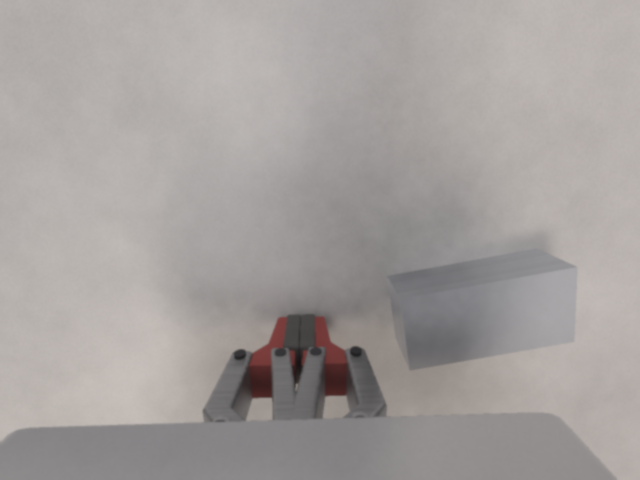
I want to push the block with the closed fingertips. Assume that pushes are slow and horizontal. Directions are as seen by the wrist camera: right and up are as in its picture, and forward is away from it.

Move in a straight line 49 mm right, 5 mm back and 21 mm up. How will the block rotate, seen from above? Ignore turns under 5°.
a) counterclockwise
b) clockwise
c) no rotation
b

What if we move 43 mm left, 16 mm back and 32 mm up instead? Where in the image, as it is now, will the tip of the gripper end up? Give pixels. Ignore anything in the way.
(197, 264)

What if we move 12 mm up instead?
(301, 305)
